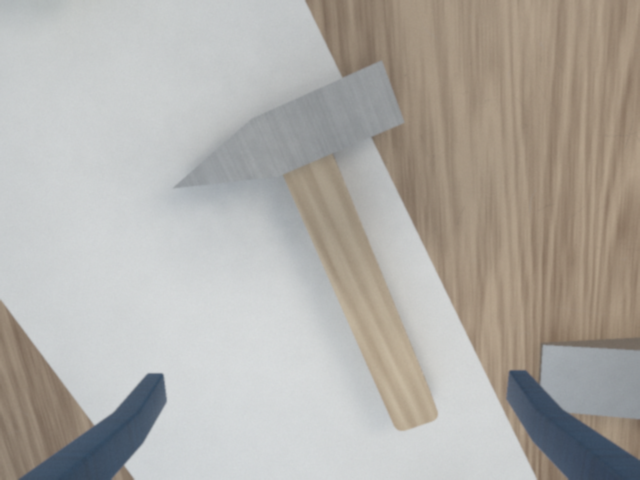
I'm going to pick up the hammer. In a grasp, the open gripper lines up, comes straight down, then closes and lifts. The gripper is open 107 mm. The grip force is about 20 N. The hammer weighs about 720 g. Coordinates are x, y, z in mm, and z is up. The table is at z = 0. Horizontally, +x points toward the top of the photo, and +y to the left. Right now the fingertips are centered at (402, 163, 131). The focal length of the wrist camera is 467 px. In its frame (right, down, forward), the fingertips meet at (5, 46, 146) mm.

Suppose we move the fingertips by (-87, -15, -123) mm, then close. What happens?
It swings in the fingers, since they grip too far from its center of mass.

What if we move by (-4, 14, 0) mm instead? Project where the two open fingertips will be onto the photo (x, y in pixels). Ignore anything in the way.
(121, 397) and (460, 394)

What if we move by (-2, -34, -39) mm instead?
(284, 338) and (557, 335)

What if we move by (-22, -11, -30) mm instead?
(225, 394) and (501, 392)
